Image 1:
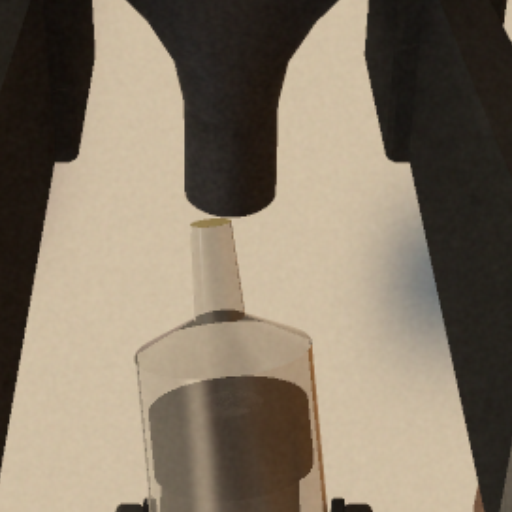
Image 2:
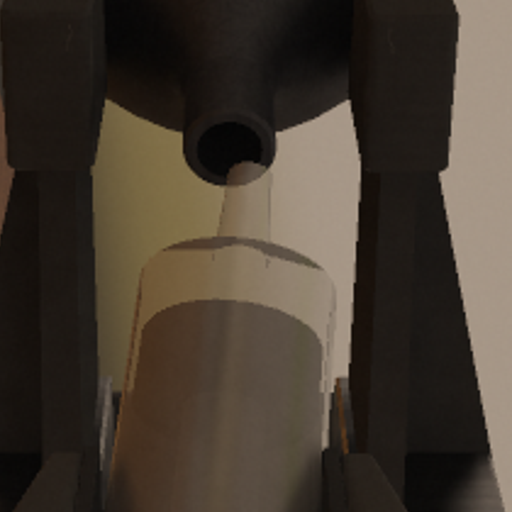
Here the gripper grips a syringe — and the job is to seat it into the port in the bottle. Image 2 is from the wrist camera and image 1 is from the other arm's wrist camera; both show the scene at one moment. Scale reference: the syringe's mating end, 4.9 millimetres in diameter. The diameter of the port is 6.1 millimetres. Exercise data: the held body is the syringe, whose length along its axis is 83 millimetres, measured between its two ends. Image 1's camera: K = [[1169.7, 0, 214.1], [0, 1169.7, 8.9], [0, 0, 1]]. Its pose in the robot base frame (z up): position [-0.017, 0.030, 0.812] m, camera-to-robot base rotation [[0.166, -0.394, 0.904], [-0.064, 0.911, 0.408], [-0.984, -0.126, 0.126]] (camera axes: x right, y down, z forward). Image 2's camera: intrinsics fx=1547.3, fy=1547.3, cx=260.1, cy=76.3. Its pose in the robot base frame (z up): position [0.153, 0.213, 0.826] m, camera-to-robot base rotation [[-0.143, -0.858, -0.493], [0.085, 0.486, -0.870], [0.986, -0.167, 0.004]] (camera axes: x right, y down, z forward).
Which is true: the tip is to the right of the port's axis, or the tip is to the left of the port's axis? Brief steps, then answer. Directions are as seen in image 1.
Tip at [210, 222], port at [230, 194]
Gap along the axis ≈ 2.5 mm
Pushed straight in, it lands at [210, 200]
Its miss has a component of 19.7 px to the left
Scale that way ≈ 10.5 px/mm
Offset = 19.7 / 10.5 = 1.9 mm
=> Left
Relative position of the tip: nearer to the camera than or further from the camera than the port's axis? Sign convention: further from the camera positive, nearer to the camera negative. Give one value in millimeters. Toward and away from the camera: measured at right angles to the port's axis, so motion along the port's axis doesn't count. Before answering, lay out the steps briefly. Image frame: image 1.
Image 1: tip at [210, 222], port at [230, 194]
Image 2: tip at [250, 174], port at [229, 150]
Let g be the gap along the axis, d the offset away from image 1's camera, and s the offset to the right in image 1
s ≈ -1.9 mm
In image 1 it looks 2.7 mm out along the axis: 0.84 g - 0.54 d - 0.01 s = 2.7
In image 2 it looks 2.3 mm out along the axis: 0.54 g - 0.84 d - 0.01 s = 2.3
Solving: g = 2.5 mm, d = -1.1 mm
=> -1.1
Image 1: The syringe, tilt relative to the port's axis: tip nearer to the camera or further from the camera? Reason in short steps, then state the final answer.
Tip at [210, 222]
20 mm back along its center line: [230, 429]
If it were straight, that would be at [211, 387]
The difference has a component of 53.9 px nearer to the camera
At about 7.16 px/mm, that's 53.9 / 7.16 = 7.5 mm
Its back end leans asin(7.5 / 20) = 22° that way, so its tip points further from the camera
=> Further
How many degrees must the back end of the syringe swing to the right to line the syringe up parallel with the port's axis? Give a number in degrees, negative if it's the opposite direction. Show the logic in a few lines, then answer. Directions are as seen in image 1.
Tip at [210, 222]
20 mm back along its center line: [230, 429]
If it were straight, that would be at [211, 387]
The difference has a component of 19.6 px to the right
At about 10.07 px/mm, that's 19.6 / 10.07 = 1.9 mm
Its back end leans asin(1.9 / 20) = 5° that way, so its tip points to the left
=> -5
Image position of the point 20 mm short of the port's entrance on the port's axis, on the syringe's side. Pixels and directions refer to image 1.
[229, 361]
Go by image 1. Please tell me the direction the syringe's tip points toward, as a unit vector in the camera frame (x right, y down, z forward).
[-0.10, -1.00, -0.02]
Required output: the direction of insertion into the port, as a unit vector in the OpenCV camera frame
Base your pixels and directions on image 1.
[0.00, -0.92, -0.40]
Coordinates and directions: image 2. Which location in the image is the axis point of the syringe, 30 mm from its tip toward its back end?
[216, 485]
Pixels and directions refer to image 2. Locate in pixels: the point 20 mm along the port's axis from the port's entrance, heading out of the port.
[230, 282]
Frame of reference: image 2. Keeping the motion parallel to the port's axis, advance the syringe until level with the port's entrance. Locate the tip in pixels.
[249, 159]
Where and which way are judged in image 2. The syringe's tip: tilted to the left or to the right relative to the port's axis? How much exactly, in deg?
Right, 6°
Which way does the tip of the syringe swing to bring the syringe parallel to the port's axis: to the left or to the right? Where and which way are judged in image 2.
Left
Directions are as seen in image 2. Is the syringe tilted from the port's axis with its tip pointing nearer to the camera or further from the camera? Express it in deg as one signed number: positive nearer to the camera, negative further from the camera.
22
